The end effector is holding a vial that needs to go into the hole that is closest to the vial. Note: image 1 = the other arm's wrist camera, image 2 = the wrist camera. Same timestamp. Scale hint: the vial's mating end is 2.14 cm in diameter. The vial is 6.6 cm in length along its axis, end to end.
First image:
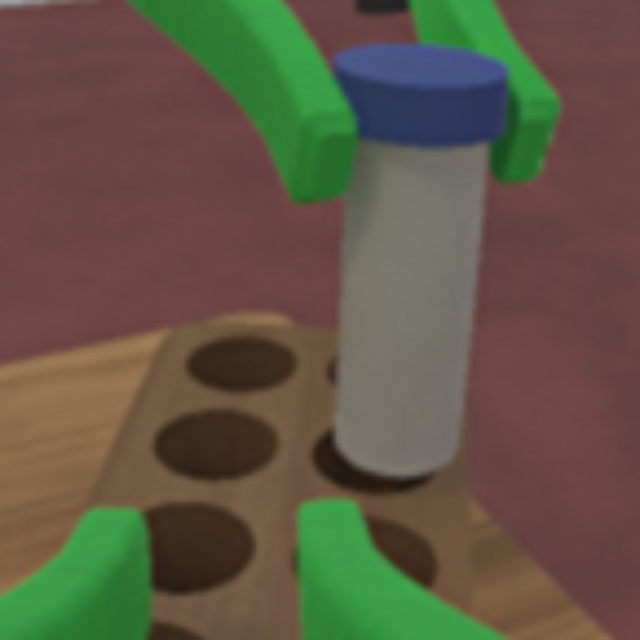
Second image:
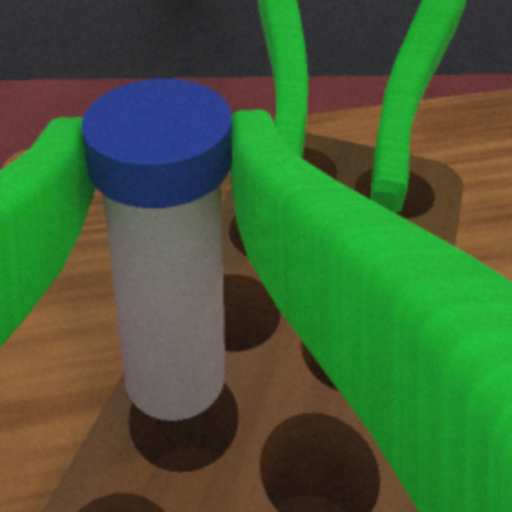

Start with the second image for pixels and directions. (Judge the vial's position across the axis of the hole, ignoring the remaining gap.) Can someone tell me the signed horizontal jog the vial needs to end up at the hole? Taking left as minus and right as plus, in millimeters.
+1.2 mm
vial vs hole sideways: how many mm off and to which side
1.2 mm, left
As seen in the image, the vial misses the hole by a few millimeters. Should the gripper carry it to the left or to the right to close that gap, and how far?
To the right, 1.2 mm
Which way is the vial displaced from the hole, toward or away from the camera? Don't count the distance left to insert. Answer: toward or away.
away
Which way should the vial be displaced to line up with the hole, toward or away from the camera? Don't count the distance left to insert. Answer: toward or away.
toward
